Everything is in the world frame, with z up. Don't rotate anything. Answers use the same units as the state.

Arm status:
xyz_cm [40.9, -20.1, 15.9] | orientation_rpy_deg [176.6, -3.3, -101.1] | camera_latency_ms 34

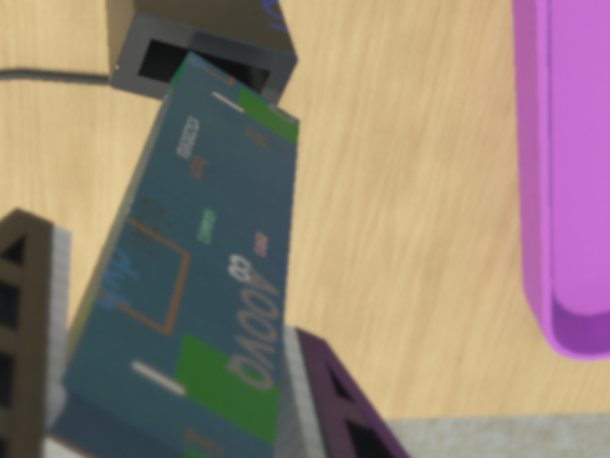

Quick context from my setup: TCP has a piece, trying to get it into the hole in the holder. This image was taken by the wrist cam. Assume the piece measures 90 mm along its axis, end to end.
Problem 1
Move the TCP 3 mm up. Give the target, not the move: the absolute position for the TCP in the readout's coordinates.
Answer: [40.9, -20.1, 16.2]
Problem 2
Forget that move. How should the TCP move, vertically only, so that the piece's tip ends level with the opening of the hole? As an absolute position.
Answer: [40.9, -20.1, 14.9]
